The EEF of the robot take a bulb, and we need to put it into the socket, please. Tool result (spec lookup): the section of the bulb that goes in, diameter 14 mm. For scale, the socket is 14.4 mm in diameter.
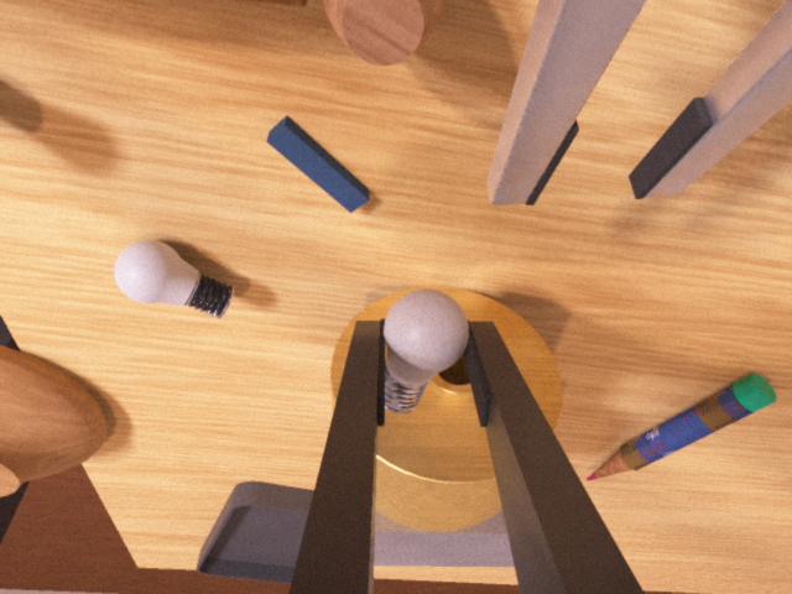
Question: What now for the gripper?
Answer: Tilt the bulb's tail end 10.9° left and 8.4° to the near side, pivoting on its leading end. Shift the bulb 17 mm right and 21 mm to the far side. Then push it straight in.
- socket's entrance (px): (457,367)
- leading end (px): (396,395)
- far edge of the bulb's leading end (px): (399,378)
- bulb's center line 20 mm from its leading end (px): (416,352)
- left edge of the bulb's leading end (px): (375,387)
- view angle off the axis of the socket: 36.1°
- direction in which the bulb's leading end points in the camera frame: [-0.28, 0.72, 0.64]
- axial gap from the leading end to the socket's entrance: 9 mm
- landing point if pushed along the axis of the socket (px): (394,410)
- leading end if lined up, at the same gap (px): (461,351)
